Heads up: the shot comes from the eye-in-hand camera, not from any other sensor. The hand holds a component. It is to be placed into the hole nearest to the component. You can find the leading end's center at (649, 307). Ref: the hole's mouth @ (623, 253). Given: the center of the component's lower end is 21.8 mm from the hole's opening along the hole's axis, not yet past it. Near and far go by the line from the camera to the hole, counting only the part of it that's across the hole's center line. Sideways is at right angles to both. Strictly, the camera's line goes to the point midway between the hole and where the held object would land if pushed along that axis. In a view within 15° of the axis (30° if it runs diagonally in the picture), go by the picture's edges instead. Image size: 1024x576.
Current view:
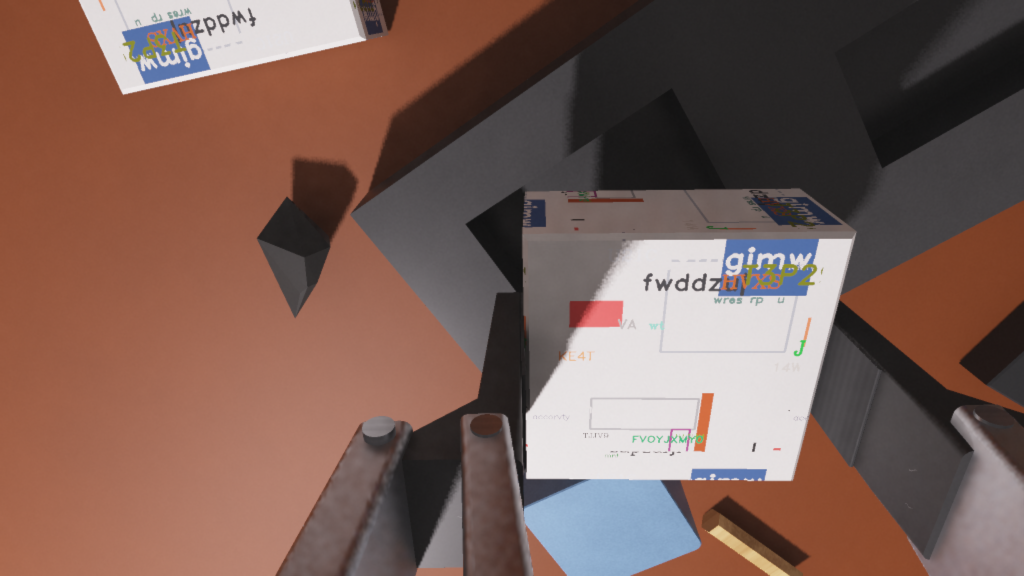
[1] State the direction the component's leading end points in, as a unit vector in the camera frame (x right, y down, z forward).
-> [0.03, -0.45, 0.89]
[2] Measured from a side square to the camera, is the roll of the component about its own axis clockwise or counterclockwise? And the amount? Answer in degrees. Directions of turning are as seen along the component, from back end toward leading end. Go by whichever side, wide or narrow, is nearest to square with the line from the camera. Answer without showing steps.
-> Clockwise, 21 degrees
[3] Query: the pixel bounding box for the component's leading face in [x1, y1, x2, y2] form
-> [529, 191, 792, 403]
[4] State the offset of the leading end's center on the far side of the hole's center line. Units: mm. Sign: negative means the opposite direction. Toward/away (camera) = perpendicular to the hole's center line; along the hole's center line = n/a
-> 5.9
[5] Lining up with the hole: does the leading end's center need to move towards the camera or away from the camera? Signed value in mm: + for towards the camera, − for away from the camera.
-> 5.9
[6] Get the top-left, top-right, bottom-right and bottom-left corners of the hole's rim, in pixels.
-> (465, 224), (671, 88), (775, 280), (585, 383)
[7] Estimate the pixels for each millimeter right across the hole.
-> 3.8
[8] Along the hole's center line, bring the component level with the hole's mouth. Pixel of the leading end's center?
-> (633, 270)
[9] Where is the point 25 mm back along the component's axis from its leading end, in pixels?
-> (670, 367)
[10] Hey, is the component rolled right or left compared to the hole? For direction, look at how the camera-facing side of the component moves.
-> Right
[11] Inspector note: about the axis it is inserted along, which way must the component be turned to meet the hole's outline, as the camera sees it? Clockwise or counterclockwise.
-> counterclockwise
